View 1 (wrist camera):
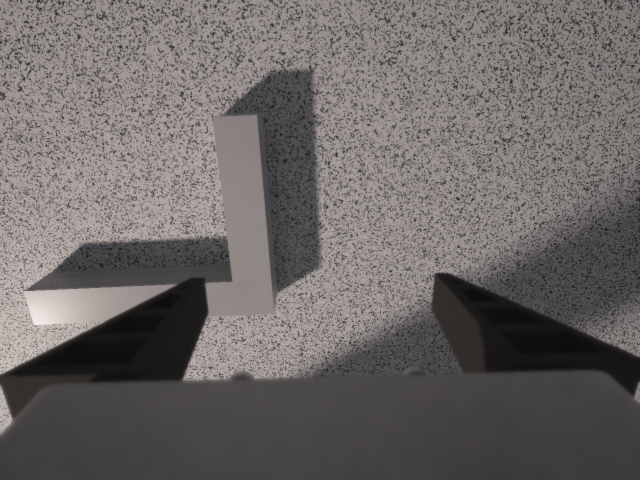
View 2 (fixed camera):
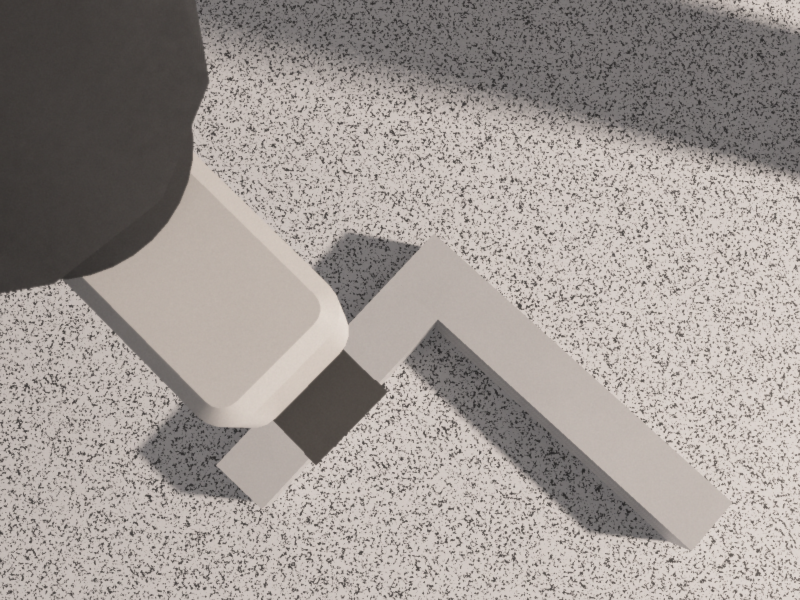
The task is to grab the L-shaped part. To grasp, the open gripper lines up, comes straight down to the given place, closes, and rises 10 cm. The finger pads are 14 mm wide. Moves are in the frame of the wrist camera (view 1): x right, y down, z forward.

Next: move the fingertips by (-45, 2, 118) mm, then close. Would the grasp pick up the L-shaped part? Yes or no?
No

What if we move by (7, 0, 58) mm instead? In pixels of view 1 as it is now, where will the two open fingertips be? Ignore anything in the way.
(254, 278) and (414, 275)

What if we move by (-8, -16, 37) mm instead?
(211, 246) and (390, 243)

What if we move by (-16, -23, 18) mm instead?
(179, 230) and (380, 227)

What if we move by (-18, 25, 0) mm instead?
(155, 367) and (382, 361)

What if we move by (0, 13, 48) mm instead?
(235, 308) and (404, 304)

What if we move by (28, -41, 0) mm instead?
(287, 176) and (513, 173)

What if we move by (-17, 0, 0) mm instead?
(158, 295) and (385, 290)
